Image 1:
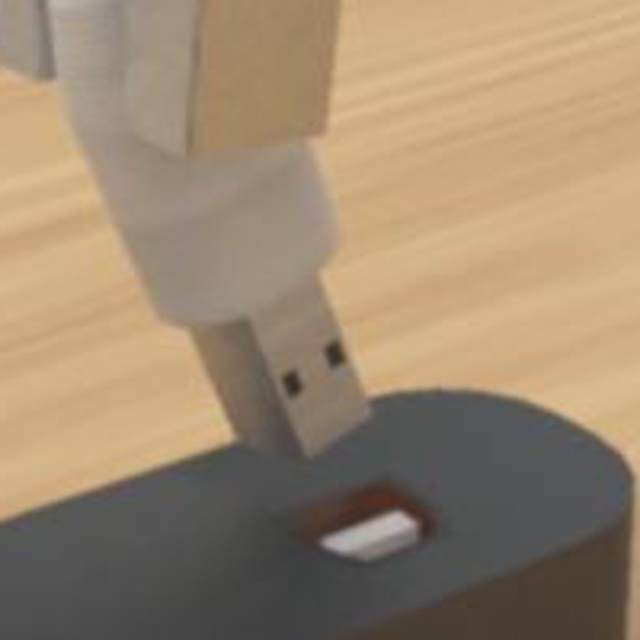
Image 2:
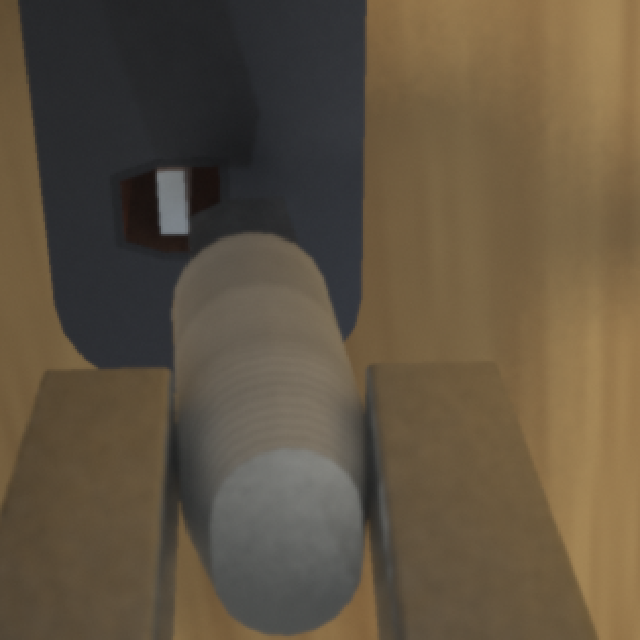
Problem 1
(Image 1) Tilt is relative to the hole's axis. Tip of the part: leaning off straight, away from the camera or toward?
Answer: Away

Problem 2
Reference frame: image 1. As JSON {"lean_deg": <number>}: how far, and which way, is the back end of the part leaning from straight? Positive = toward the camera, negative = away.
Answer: {"lean_deg": 6}

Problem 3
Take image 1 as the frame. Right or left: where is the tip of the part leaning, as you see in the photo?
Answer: right

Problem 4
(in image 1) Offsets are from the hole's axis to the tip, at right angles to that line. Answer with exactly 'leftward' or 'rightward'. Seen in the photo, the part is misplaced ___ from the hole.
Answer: leftward

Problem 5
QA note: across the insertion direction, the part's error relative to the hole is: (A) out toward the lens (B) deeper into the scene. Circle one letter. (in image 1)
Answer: B
